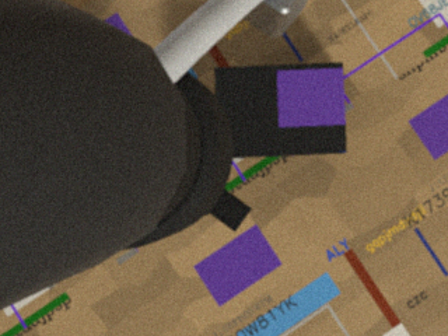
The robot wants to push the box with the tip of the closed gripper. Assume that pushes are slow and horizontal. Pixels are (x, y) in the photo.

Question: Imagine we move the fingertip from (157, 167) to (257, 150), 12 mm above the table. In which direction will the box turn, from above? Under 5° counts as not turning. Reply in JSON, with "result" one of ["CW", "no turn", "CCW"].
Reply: {"result": "CCW"}
